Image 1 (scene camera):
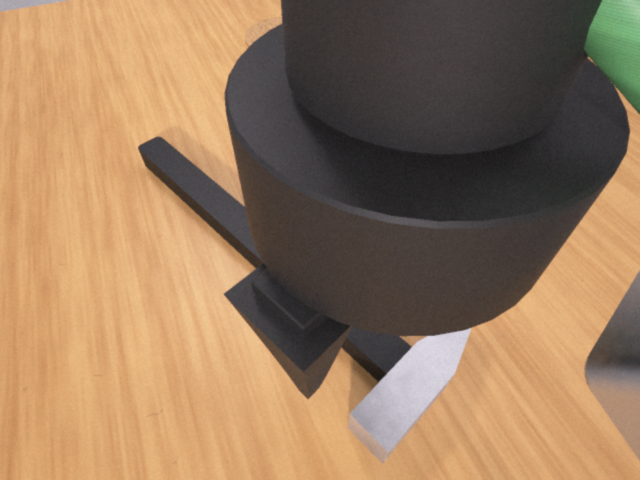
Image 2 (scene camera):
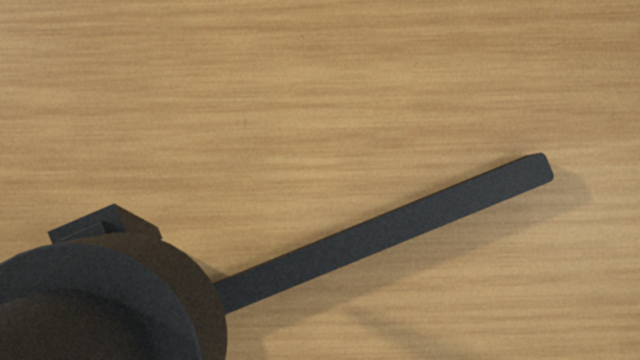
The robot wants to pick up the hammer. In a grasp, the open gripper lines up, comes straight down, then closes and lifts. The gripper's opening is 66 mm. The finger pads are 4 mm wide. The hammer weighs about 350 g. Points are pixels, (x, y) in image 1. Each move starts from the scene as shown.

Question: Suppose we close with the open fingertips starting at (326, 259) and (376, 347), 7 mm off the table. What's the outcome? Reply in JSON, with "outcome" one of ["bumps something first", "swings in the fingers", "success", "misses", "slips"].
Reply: {"outcome": "bumps something first"}

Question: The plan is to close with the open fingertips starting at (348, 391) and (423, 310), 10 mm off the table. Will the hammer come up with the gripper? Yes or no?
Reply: Yes

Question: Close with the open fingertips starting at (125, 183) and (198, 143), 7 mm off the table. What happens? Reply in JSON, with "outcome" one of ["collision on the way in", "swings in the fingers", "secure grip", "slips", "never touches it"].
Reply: {"outcome": "swings in the fingers"}

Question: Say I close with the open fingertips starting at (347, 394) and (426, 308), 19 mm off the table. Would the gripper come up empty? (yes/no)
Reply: yes

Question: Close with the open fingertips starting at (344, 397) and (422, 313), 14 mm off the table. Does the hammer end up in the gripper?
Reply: Yes

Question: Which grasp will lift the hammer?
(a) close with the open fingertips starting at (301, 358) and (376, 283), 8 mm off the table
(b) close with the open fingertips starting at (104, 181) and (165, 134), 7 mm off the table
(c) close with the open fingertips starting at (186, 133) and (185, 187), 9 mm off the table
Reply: (a)
